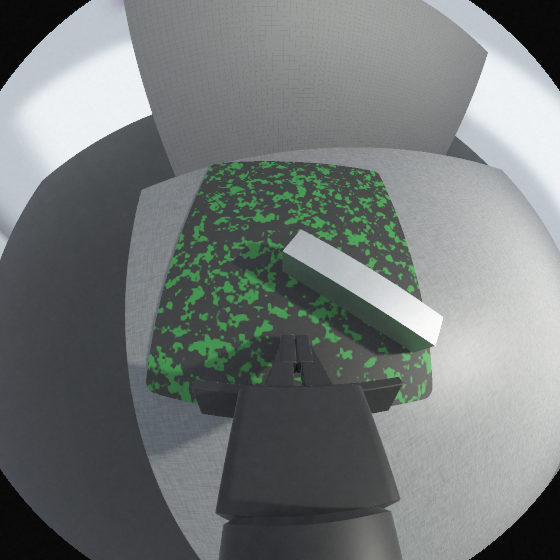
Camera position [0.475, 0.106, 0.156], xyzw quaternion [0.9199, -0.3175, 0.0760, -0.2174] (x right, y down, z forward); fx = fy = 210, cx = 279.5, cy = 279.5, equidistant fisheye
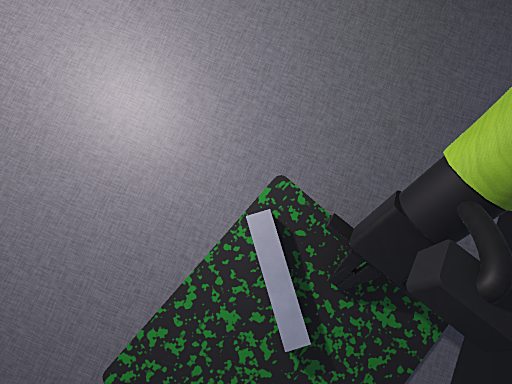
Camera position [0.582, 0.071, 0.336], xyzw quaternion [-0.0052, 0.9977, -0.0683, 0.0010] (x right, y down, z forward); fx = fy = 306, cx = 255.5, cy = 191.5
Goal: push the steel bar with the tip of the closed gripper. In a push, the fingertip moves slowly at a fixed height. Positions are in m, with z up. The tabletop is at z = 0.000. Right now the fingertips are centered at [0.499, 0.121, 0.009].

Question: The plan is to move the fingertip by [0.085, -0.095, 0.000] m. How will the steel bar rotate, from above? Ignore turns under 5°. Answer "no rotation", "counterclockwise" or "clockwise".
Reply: no rotation
